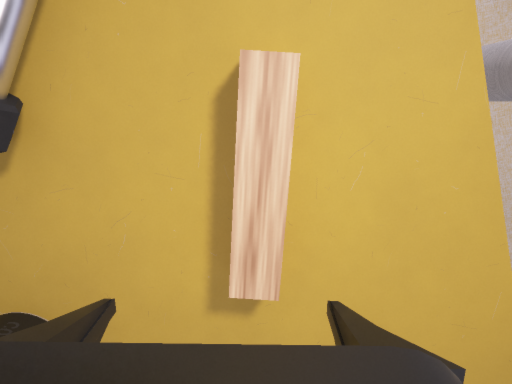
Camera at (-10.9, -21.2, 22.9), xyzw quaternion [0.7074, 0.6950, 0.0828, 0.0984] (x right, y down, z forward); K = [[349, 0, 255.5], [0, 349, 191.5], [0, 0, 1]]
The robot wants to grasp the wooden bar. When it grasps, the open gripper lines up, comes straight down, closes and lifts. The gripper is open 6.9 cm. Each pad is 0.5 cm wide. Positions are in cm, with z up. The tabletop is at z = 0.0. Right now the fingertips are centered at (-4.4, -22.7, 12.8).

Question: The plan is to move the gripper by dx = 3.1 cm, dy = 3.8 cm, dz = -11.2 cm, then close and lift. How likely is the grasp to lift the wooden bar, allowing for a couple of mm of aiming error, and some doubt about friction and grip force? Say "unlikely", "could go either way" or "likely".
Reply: unlikely

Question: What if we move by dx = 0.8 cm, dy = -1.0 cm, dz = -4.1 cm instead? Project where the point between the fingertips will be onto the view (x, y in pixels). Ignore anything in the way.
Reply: (209, 269)

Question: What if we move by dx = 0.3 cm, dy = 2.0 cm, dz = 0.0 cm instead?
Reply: (280, 314)

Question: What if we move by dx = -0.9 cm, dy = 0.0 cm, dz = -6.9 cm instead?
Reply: (235, 213)

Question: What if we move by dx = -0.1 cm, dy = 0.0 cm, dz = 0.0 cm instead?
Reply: (220, 302)

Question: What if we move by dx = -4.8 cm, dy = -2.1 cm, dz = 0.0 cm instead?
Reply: (142, 162)

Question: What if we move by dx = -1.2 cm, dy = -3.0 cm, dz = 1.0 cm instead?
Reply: (111, 291)

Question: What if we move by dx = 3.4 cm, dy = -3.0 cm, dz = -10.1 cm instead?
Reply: (194, 262)
